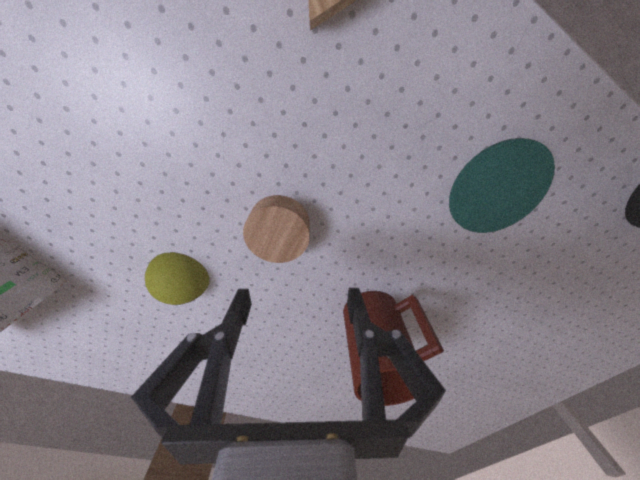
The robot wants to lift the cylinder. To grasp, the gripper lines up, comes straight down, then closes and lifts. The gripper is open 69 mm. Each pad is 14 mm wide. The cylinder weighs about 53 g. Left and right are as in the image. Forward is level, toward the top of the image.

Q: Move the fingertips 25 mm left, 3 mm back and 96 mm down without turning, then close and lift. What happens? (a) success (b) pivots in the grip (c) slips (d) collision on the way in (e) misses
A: a

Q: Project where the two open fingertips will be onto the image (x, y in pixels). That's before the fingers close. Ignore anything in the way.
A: (247, 232) and (312, 232)

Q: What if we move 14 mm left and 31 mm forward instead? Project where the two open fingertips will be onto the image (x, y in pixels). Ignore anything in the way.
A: (220, 261) and (328, 260)

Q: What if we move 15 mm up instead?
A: (245, 313) and (350, 312)

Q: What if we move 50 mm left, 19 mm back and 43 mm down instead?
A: (208, 277) and (285, 277)

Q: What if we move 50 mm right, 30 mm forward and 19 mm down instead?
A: (320, 245) and (415, 245)

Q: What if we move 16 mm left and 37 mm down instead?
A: (241, 264) and (323, 264)

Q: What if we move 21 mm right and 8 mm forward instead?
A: (279, 287) and (378, 286)

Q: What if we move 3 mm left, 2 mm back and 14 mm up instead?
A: (242, 314) and (346, 313)

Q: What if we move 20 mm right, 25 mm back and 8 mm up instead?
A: (281, 328) and (373, 326)
